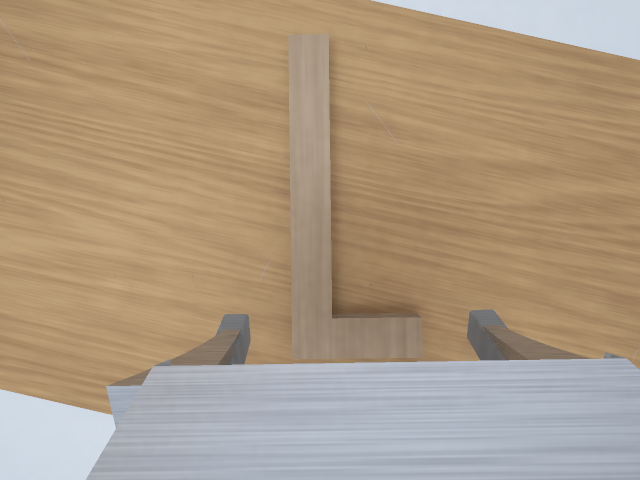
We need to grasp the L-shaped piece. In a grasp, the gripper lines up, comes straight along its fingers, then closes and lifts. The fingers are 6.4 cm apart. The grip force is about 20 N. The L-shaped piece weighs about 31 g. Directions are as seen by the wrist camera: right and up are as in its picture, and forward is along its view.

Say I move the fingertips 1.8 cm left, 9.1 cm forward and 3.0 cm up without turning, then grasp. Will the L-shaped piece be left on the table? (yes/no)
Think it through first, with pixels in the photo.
Open fingertips: [243, 231] and [370, 229]
Their height above the table: 0.7 cm
Way in: clear.
The fingers overlap it by 0.8 cm from their tips.
Width at the pads: 1.9 cm
Once gripped, the pads press on it head-on.
Weight: about 31 g
Center of mass: [324, 227]
The pads can hold that.
Answer: no
